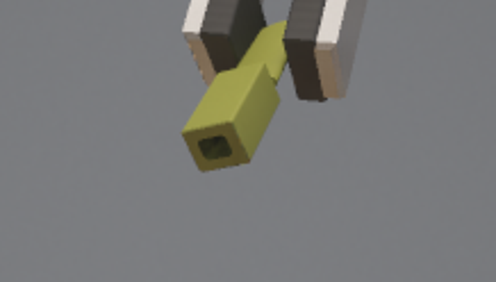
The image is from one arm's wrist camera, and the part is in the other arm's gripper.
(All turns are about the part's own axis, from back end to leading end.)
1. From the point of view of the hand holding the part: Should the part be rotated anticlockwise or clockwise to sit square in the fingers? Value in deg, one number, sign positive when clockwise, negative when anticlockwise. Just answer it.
-20
